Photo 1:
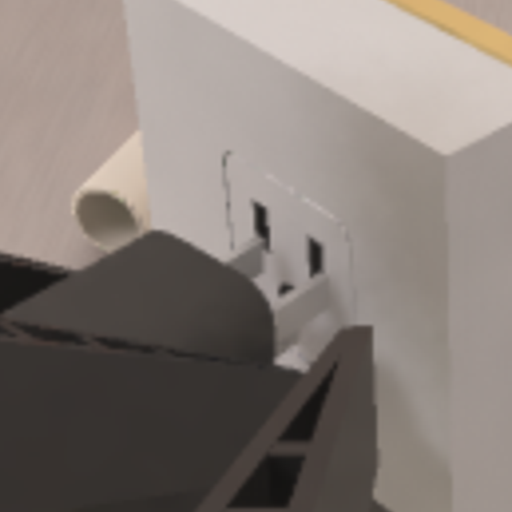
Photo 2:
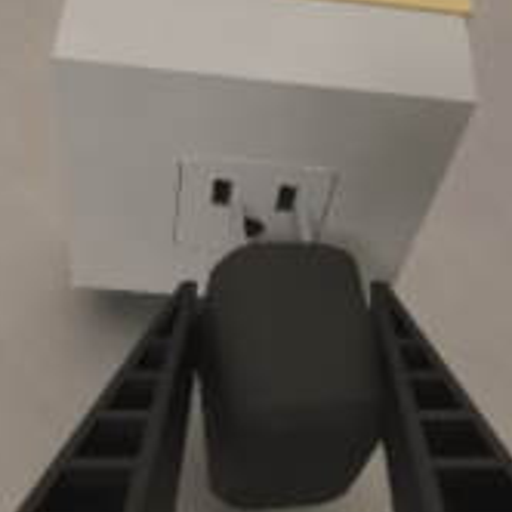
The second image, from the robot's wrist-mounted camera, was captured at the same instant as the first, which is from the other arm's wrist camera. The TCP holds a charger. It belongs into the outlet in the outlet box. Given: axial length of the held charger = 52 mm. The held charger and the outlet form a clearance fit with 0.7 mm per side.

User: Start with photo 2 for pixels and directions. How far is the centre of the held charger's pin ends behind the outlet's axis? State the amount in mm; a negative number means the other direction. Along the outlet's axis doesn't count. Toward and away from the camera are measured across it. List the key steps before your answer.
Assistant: Photo 2: tip at (260, 227), outlet at (251, 211)
Photo 1: tip at (292, 298), outlet at (290, 272)
Let g be the gap along the axis, d the offset away from photo 2's camera, and s the offset to the right in photo 2
s ≈ 1.9 mm
In photo 2 it looks 3.2 mm out along the axis: 0.81 g + 0.59 d = 3.2
In photo 1 it looks 3.6 mm across the axis (down is positive): 0.79 d + 0.61 s = 3.6
Solving: g = 1.7 mm, d = 3.1 mm
=> 3.1
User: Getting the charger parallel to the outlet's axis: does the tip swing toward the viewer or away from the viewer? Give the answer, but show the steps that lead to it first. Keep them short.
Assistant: If it were straight, the charger would be seen about 55° from end-on
It's seen about 53° from end-on
Its tail end leans 55 - 53 = 2° toward the viewer, so its tip points away from the viewer
=> Toward
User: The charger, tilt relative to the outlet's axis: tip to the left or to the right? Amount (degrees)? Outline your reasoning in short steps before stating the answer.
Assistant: Tip at (260, 227)
50 mm back along its center line: (299, 462)
If it were straight, that would be at (252, 470)
The difference has a component of 46.4 px to the right
At about 5.96 px/mm, that's 46.4 / 5.96 = 7.8 mm
Its tail end leans asin(7.8 / 50) = 9° that way, so its tip points to the left
=> 9° left
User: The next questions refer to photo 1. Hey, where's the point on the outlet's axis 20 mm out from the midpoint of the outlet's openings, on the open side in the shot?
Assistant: (180, 331)
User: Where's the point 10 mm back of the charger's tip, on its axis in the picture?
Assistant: (245, 329)
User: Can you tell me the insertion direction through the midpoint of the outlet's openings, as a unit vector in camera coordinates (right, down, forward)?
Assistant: [0.68, -0.38, 0.62]
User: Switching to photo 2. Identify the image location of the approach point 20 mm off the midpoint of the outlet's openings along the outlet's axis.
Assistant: (247, 297)
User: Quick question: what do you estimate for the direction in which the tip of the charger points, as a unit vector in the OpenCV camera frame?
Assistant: [-0.15, -0.77, 0.62]
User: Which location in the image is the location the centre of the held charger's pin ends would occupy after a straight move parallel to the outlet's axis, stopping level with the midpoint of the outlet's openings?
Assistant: (260, 220)
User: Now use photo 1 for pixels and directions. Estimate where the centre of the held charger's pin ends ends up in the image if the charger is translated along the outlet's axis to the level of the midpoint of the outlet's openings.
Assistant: (301, 293)
